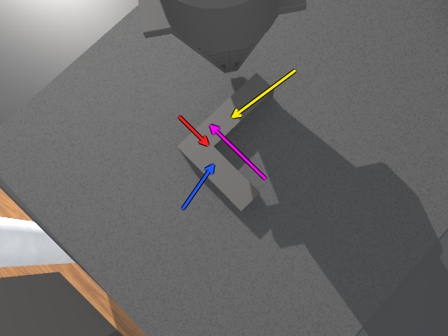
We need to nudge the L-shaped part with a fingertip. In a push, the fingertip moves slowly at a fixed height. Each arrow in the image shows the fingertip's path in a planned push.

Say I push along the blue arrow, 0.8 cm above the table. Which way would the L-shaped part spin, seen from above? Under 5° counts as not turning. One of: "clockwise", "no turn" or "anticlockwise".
no turn
